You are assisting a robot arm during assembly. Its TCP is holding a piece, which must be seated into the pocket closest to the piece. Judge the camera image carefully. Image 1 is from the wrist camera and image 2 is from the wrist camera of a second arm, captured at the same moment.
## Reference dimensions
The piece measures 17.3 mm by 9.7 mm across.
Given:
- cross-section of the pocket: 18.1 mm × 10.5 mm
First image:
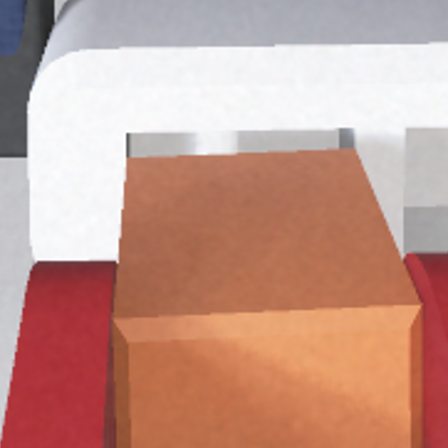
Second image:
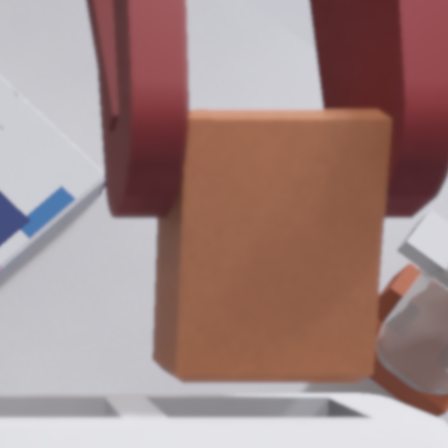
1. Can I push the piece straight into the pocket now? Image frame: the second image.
Yes. It's lined up and straight, so slide it straight in.
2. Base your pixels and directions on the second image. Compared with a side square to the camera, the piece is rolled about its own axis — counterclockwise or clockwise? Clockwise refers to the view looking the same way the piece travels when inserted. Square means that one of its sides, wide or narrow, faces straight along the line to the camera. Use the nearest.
Counterclockwise
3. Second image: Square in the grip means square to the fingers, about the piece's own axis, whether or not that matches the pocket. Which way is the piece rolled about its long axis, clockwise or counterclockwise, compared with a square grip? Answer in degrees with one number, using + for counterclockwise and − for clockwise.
1
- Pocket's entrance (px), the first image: (241, 194)
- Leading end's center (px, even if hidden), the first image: (242, 209)
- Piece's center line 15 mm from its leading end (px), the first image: (258, 319)
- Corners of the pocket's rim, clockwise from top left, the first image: (126, 132), (355, 128), (354, 254), (127, 259)
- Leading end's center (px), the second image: (256, 376)
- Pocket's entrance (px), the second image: (252, 406)
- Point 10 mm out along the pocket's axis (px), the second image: (258, 299)
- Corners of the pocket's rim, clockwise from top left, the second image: (145, 397), (328, 397), (373, 418), (167, 418)
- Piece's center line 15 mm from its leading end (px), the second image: (265, 210)
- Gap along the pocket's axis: 2.9 mm
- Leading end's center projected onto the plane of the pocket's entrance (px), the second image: (254, 407)
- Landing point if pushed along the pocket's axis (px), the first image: (239, 192)
